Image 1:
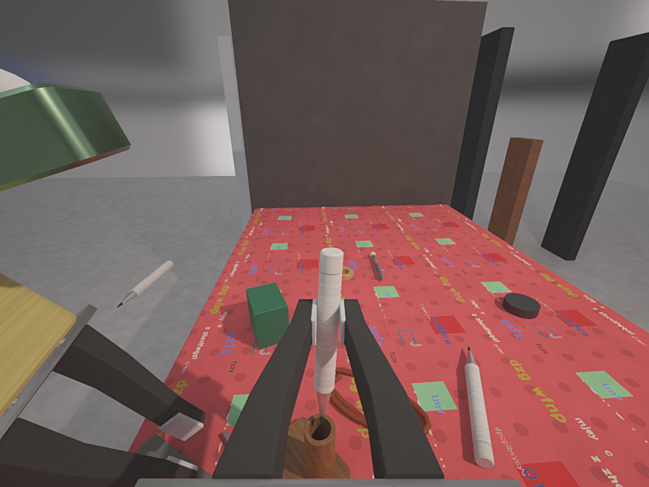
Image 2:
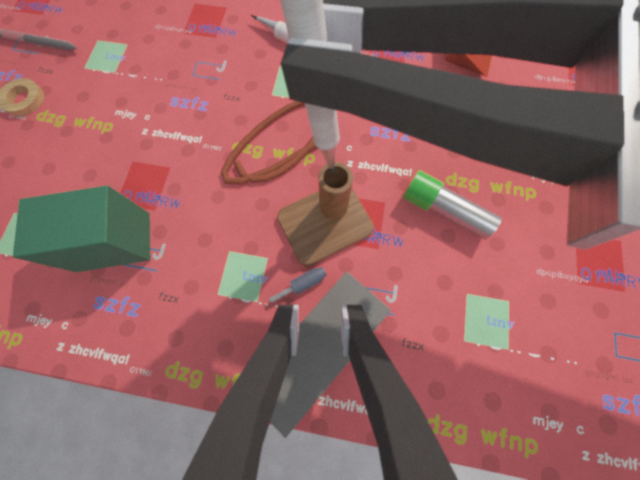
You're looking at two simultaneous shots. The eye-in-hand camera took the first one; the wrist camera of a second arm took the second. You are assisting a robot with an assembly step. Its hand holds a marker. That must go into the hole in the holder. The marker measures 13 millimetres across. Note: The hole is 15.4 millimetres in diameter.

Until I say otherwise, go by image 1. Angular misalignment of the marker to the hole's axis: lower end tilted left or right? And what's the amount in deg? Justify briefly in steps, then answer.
Lower end at (322, 423)
50 mm back along its center line: (325, 360)
If it were straight, that would be at (321, 369)
The difference has a component of 4.5 px right
At about 1.64 px/mm, that's 4.5 / 1.64 = 2.7 mm
Its back end leans asin(2.7 / 50) = 3° that way, so its lower end points left
Answer: 3 degrees left

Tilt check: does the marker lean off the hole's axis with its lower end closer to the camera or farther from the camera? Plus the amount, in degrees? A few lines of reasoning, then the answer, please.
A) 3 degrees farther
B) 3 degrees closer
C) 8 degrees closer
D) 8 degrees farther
Lower end at (322, 423)
50 mm back along its center line: (325, 360)
If it were straight, that would be at (321, 369)
The difference has a component of 9.2 px farther from the camera
At about 1.32 px/mm, that's 9.2 / 1.32 = 7.0 mm
Its back end leans asin(7.0 / 50) = 8° that way, so its lower end points closer to the camera
Answer: C
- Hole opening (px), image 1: (319, 428)
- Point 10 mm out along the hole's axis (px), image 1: (319, 418)
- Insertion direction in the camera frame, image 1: [0.00, 0.91, 0.41]
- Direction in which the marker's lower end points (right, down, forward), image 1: [-0.05, 0.96, 0.27]
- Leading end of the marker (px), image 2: (332, 172)
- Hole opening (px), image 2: (335, 177)
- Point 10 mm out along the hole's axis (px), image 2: (336, 168)
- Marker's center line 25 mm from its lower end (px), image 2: (328, 146)
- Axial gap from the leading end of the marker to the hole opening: 1.4 mm
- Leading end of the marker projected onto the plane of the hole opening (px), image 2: (332, 174)
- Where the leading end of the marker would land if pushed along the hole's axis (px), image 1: (322, 425)

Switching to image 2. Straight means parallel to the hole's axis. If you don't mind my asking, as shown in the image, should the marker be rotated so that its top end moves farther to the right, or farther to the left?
Its top end should move 7° farther to the right.

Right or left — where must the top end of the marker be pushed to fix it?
It must be pushed to the right.

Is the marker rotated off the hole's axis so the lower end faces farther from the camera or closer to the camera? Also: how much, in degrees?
4 degrees closer

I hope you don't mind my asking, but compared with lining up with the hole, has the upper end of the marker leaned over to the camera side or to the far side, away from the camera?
Far side
